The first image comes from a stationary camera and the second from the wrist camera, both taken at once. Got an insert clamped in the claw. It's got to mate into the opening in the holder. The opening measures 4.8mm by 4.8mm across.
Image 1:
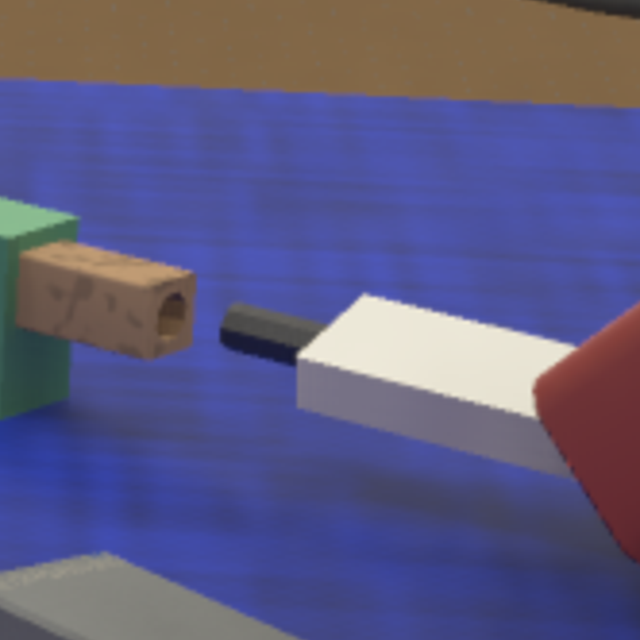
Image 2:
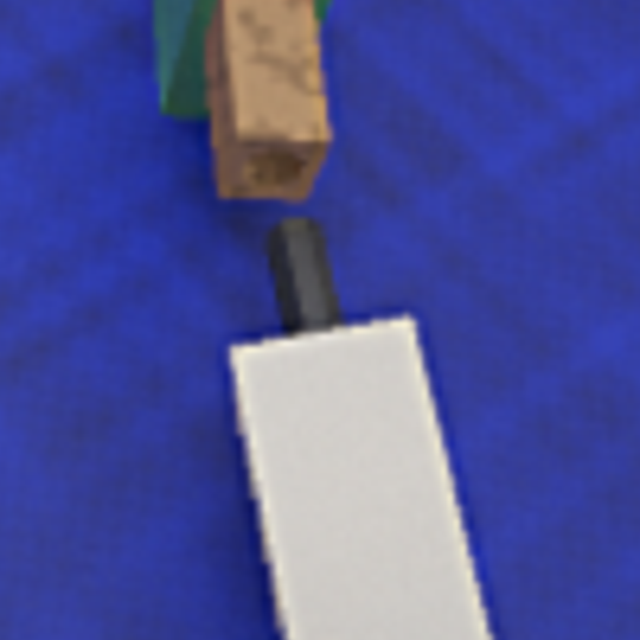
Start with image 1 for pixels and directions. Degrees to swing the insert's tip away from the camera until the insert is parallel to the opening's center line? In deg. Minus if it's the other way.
6.8
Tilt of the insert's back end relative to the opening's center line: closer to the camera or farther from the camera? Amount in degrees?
farther, 6.8°
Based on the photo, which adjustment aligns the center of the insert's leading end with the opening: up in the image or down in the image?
down
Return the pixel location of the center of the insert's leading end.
[231, 325]
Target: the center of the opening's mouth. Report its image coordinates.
[171, 316]
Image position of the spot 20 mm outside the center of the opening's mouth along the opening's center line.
[340, 359]
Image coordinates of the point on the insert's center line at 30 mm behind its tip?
[508, 395]
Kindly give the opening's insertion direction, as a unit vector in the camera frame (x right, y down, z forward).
[-0.73, -0.21, 0.65]
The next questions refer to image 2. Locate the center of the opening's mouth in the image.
[272, 169]
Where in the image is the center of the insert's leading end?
[292, 232]
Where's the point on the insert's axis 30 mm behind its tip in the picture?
[367, 573]
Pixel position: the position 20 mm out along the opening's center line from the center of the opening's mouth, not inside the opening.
[294, 378]
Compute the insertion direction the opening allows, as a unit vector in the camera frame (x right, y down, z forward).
[-0.01, -0.91, 0.40]
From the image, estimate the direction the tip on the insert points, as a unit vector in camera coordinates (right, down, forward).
[-0.12, -0.93, 0.36]
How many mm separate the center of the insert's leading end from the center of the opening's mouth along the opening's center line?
6.4 mm
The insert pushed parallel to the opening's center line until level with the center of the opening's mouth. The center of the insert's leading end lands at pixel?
[285, 168]
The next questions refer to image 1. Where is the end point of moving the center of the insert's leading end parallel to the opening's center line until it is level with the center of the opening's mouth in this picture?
[177, 312]
